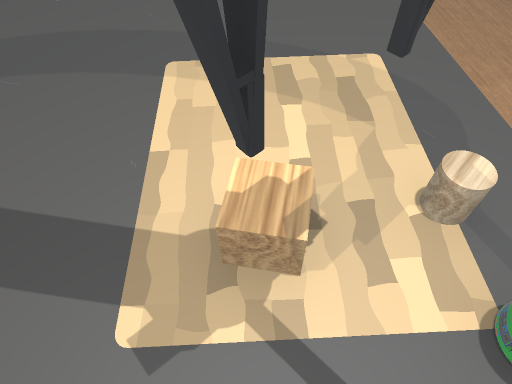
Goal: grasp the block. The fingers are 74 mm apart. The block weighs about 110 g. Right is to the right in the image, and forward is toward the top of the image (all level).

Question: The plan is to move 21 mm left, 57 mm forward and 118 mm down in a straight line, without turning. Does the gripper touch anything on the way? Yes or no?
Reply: Yes
